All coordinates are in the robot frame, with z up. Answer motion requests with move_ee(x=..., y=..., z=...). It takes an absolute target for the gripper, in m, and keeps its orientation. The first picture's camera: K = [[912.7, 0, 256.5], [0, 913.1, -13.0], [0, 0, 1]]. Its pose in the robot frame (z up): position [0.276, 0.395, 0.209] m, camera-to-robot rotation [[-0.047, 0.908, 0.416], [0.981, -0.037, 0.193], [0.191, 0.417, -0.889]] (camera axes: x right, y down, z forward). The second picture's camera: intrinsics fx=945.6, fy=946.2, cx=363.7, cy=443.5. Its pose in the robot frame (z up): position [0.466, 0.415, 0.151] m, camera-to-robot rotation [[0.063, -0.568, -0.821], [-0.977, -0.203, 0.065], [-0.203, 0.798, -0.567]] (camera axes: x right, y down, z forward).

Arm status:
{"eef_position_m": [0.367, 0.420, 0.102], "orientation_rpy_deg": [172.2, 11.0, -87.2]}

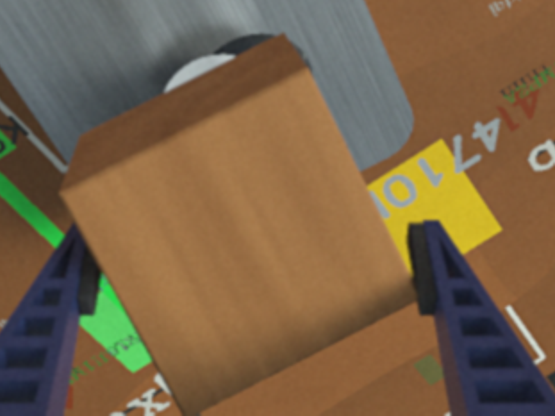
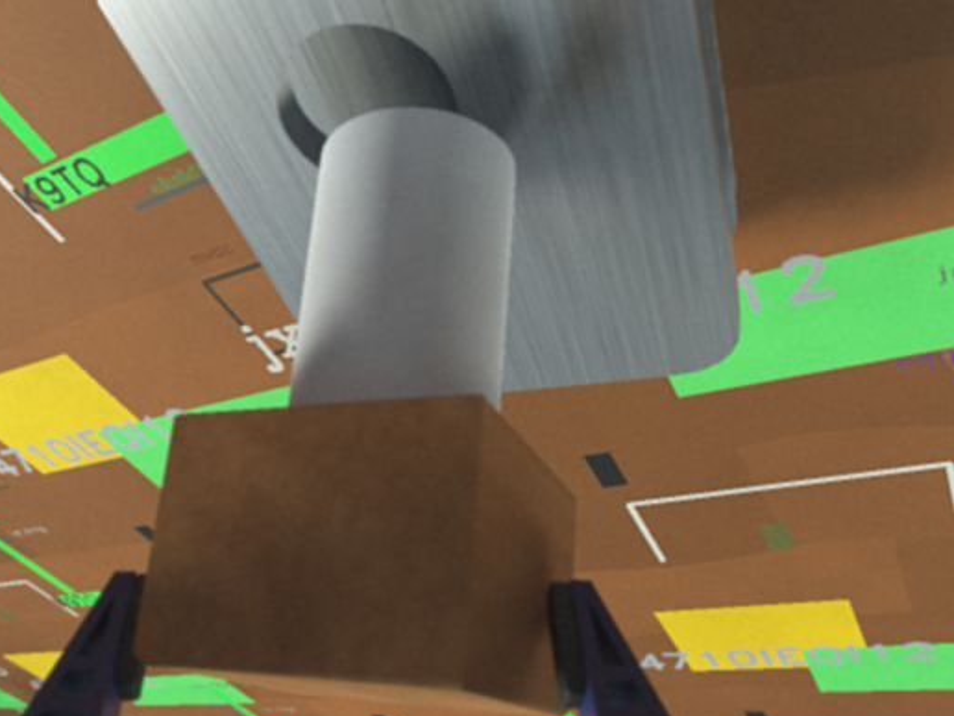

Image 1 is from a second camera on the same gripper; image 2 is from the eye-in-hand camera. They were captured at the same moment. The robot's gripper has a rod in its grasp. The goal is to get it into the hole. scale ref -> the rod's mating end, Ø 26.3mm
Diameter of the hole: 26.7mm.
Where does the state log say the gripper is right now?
[0.367, 0.420, 0.102]
